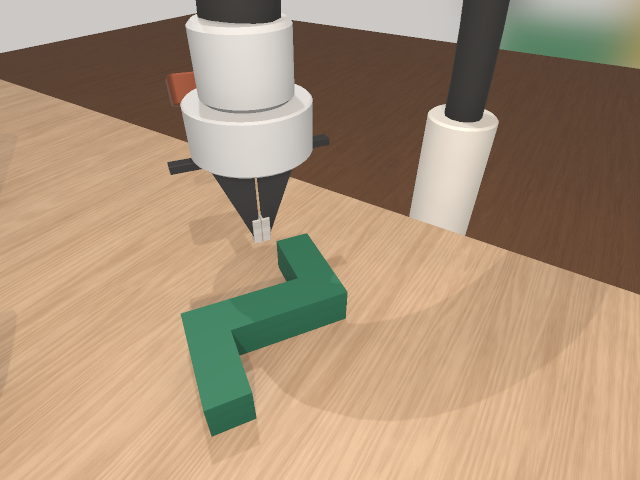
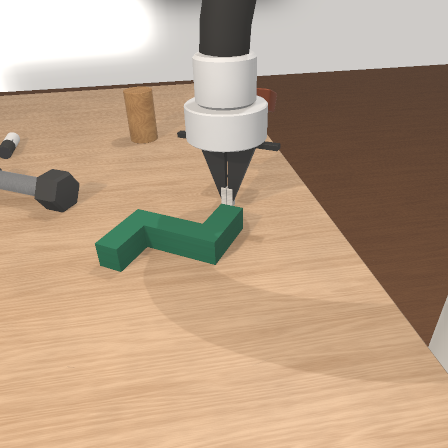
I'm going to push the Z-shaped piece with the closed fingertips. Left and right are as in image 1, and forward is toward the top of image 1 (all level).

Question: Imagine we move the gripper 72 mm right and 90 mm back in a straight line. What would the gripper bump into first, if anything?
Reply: The Z-shaped piece
